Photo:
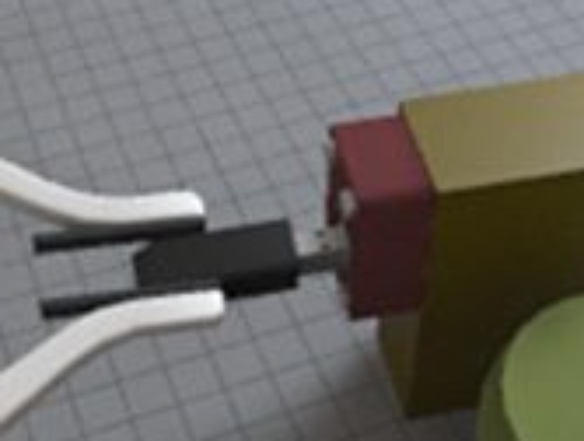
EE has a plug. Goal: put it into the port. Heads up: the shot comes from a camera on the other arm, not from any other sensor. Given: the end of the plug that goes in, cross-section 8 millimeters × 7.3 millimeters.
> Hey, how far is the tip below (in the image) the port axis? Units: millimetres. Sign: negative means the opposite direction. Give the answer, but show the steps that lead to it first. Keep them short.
Tip at [347, 244], port at [339, 230]
Gap along the axis ≈ 0.9 mm
Pushed straight in, it lands at [351, 244]
Its miss has a component of 15.7 px down in the image
Scale that way ≈ 4.49 px/mm
Offset = 15.7 / 4.49 = 3.5 mm
=> 3.5

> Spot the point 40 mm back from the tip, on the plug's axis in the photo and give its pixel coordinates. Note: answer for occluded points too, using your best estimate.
[165, 275]

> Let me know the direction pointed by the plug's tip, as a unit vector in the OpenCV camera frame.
[0.98, -0.16, 0.13]

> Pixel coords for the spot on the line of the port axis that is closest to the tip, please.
[335, 230]

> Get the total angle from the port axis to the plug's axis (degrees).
0 degrees
